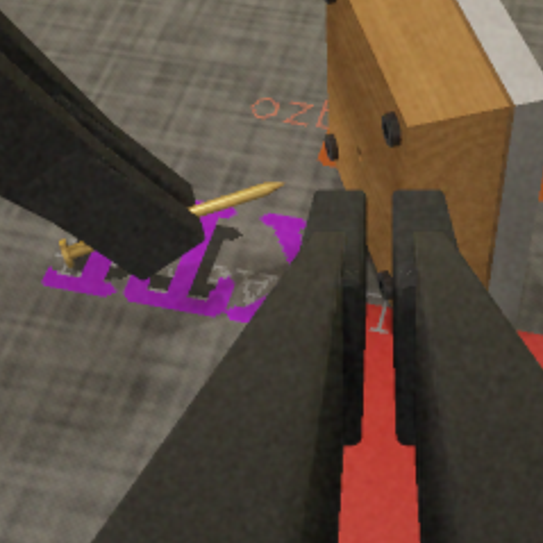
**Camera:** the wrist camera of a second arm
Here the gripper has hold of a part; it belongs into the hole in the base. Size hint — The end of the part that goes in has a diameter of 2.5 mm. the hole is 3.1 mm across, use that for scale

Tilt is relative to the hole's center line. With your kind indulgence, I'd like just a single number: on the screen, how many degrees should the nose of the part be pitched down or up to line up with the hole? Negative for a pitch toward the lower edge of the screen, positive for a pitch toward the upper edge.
-6.1°
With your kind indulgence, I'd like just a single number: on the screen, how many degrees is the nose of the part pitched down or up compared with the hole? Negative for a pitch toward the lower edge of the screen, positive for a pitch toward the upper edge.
+6.1°
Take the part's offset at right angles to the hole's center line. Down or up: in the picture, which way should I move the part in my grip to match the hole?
up
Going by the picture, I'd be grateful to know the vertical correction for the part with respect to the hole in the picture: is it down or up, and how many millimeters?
Up, 2.5 mm
